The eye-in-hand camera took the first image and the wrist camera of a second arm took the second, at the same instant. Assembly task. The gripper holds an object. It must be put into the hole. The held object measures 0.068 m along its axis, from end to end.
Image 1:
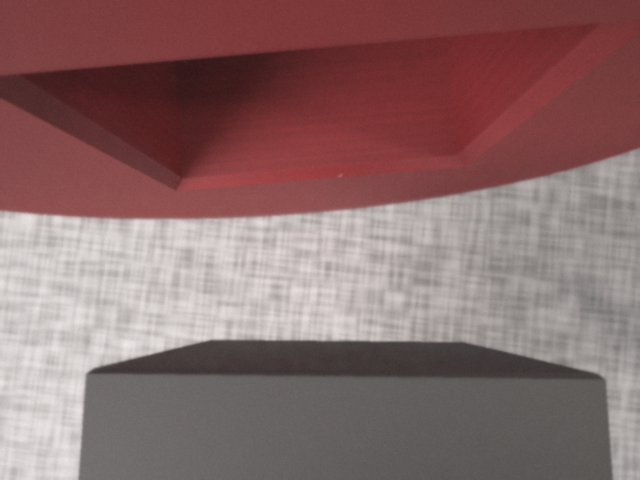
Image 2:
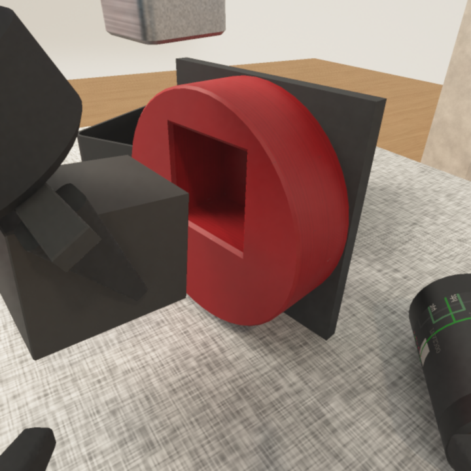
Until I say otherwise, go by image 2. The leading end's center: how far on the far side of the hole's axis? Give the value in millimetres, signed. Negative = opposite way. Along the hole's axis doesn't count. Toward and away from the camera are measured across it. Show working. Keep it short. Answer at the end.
Image 2: leading end at (157, 224), hole at (204, 188)
Image 1: leading end at (338, 350), hole at (316, 140)
Let g be the gap along the axis, d the offset away from image 2's camera, and s the offset downward in image 2
s ≈ 7.8 mm
In image 2 it looks 27.5 mm out along the axis: 0.81 g + 0.58 d - 0.01 s = 27.5
In image 1 it looks 0.8 mm across the axis (right is positive): -0.83 d + 0.56 s = 0.8
Solving: g = 31.0 mm, d = 4.3 mm
So: 4.3
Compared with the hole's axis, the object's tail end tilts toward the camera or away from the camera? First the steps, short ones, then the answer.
Leading end at (157, 224)
50 mm back along its center line: (48, 254)
If it were straight, that would be at (54, 266)
The difference has a component of 0.9 px away from the camera
At about 0.62 px/mm, that's 0.9 / 0.62 = 1.5 mm
Its tail end leans asin(1.5 / 50) = 2° that way, so its leading end points toward the camera
So: Away
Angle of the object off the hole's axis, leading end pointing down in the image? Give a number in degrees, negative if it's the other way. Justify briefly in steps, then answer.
Leading end at (157, 224)
50 mm back along its center line: (48, 254)
If it were straight, that would be at (54, 266)
The difference has a component of 13.8 px up in the image
At about 2.48 px/mm, that's 13.8 / 2.48 = 5.6 mm
Its tail end leans asin(5.6 / 50) = 6° that way, so its leading end points down in the image
So: 6
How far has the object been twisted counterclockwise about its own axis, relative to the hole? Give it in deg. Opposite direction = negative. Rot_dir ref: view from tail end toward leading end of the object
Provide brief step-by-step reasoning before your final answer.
Across its leading end, its midline runs from (156, 173) to (157, 269)
Matched to the hole, that would run from (156, 173) to (157, 269)
So it's rolled about 0°
So: 0
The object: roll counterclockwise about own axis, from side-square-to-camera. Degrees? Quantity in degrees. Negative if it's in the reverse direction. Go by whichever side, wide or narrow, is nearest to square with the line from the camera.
-32
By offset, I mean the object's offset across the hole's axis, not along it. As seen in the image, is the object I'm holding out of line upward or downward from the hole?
downward
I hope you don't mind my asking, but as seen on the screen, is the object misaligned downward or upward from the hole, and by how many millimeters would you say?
Downward, 7.8 mm
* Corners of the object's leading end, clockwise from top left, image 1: (93, 367), (212, 339), (463, 341), (597, 373)
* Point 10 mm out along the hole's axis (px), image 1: (322, 210)
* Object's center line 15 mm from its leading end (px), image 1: (338, 451)
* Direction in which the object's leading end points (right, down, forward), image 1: [0.01, -0.99, 0.14]
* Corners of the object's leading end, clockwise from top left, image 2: (129, 156), (189, 193), (186, 296), (133, 247)
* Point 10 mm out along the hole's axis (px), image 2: (189, 194)
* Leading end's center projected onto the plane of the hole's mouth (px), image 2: (206, 204)
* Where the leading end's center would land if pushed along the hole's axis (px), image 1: (322, 154)
